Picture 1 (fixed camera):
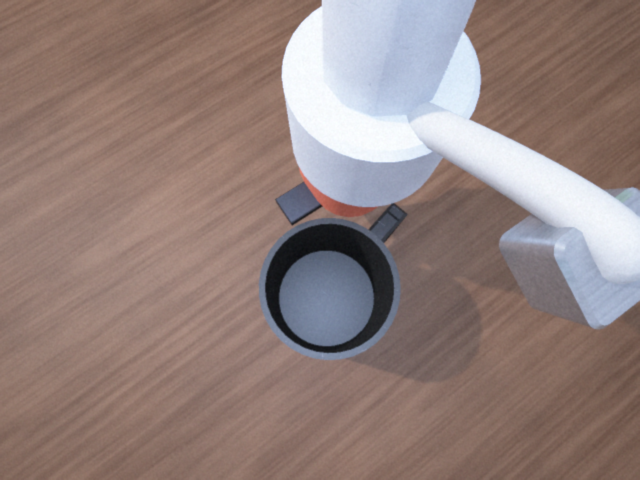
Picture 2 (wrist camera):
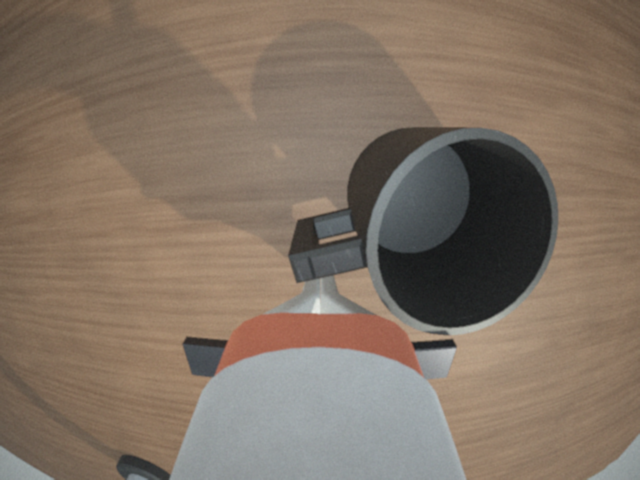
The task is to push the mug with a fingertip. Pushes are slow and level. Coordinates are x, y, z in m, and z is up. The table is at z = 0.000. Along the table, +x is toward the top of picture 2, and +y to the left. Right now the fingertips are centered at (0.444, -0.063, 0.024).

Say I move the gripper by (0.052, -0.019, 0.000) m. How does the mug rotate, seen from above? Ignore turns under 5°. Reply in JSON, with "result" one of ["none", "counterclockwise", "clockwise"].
{"result": "clockwise"}
